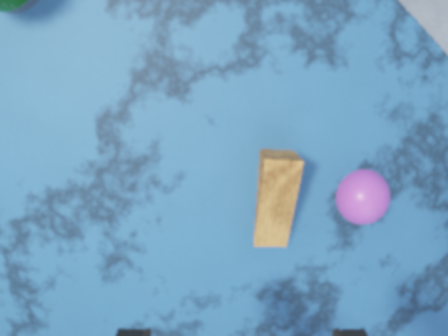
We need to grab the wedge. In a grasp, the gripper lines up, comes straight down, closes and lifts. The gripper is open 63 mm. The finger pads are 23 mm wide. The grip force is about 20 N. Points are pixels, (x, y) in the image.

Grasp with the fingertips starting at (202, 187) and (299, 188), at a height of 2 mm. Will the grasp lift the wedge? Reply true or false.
true
